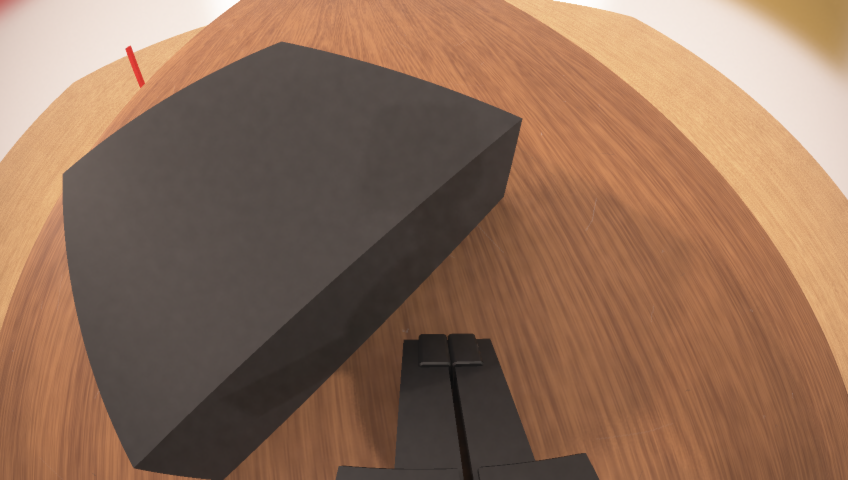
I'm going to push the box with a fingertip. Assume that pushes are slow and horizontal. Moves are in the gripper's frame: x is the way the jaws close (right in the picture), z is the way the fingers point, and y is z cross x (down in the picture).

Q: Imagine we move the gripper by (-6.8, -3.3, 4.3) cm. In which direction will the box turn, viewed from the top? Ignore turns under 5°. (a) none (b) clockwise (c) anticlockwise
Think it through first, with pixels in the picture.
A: The push goes from (446, 353) to (289, 231).
In the picture, it goes mostly left.
The center of mass is at (240, 175). Projected to the push's height, it's at (248, 193).
The push's line passes through the center of mass.
Pushing left, through the center of mass, slides it with almost no turn.
Answer: a
